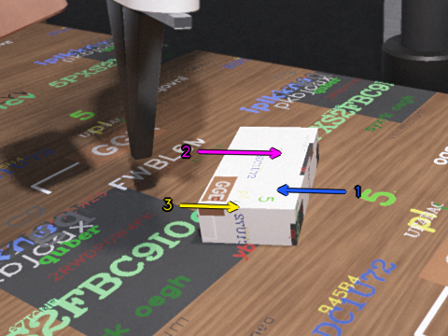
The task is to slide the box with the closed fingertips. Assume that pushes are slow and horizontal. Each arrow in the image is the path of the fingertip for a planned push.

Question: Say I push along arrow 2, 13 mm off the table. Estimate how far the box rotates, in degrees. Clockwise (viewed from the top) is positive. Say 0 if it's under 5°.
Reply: 31
